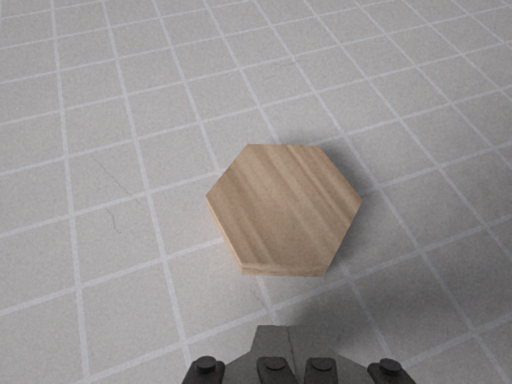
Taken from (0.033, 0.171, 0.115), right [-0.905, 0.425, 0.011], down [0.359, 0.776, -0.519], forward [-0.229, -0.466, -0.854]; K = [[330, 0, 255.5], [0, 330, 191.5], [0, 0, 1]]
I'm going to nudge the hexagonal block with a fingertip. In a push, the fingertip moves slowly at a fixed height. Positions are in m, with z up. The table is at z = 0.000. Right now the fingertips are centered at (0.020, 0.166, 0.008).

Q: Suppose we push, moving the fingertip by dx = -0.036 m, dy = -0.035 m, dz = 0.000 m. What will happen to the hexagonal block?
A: It slides, and turns counterclockwise by about 25° (seen from above).

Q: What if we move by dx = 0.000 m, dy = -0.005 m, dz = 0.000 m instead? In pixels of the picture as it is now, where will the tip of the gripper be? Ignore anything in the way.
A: (279, 335)
